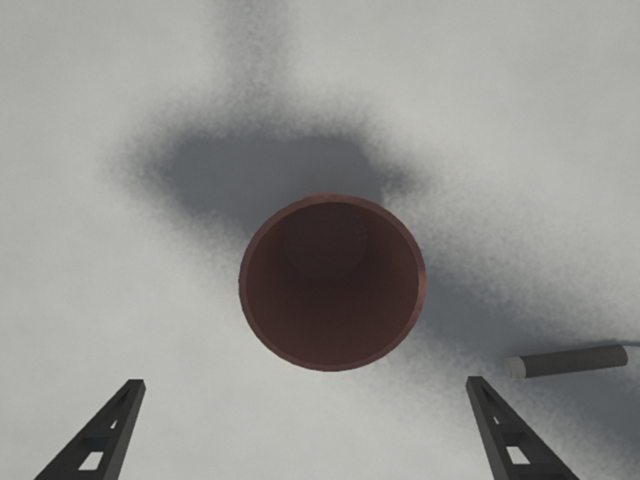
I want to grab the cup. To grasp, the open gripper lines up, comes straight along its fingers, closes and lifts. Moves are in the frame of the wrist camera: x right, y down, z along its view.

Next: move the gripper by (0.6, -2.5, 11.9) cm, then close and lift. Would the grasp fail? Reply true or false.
false

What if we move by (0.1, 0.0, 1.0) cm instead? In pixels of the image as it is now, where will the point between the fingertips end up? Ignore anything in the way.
(311, 371)

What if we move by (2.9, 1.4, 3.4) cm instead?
(391, 393)

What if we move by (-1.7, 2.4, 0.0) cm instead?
(247, 466)

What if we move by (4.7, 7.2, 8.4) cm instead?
(411, 479)
